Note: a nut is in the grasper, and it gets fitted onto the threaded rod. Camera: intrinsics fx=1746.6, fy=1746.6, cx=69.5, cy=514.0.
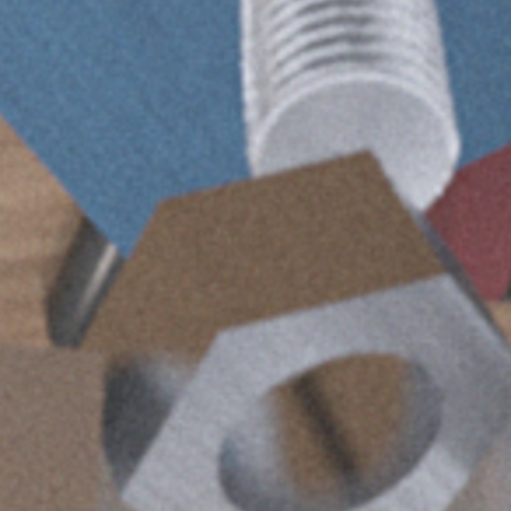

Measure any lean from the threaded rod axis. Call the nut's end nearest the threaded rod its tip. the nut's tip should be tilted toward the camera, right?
no
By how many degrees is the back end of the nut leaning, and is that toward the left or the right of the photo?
16°, toward the right.
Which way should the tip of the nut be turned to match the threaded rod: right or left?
Right
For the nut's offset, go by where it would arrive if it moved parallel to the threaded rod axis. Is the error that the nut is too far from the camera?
Yes
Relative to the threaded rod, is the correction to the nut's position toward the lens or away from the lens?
Toward the lens
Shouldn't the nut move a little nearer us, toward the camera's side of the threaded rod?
Yes
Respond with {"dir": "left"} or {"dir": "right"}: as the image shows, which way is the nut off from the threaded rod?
{"dir": "left"}
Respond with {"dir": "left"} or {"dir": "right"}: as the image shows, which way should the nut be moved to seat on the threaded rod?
{"dir": "right"}
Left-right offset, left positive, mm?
7.2 mm
